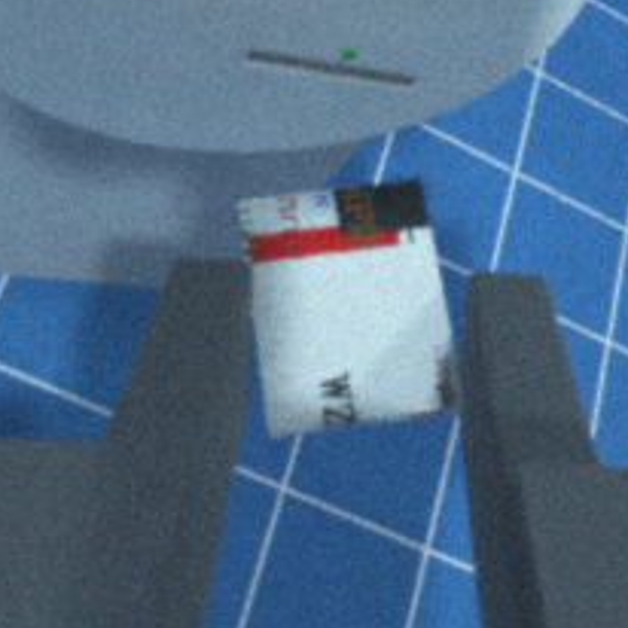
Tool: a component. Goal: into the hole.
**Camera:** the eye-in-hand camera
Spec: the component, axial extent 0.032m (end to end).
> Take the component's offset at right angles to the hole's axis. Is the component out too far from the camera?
Yes
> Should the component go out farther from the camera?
No
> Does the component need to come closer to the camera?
Yes.
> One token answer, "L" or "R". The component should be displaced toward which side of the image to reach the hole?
R
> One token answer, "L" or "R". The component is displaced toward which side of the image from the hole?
L
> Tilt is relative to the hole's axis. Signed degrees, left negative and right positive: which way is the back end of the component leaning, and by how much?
+3°
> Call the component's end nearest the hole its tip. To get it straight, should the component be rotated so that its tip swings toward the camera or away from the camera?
Toward the camera
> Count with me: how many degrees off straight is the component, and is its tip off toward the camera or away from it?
2 degrees, away from the camera.
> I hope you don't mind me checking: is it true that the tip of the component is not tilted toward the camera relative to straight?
Yes
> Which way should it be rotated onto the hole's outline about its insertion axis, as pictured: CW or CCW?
CW
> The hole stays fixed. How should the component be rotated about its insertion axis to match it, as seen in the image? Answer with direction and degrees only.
clockwise 24 degrees
